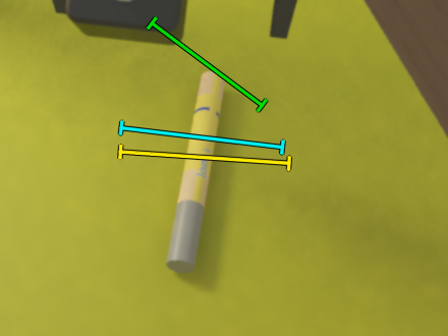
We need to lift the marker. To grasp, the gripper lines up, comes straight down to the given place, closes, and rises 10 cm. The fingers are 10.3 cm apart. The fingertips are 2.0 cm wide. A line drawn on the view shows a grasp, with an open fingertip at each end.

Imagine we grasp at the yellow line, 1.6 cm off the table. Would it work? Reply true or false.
false
